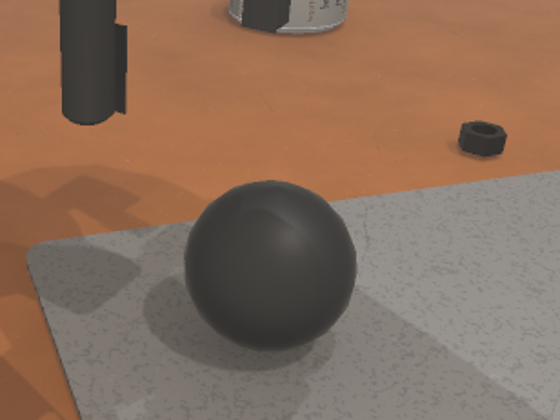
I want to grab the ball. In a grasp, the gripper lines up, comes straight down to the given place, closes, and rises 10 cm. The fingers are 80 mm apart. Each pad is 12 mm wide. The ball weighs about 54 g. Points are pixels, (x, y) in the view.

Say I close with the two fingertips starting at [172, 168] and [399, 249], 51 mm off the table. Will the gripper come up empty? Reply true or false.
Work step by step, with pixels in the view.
Way in: clear.
The fingers overlap it by 5 mm from their tips.
They meet a corner or a slope.
That's too steep for friction to hold.
Answer: true
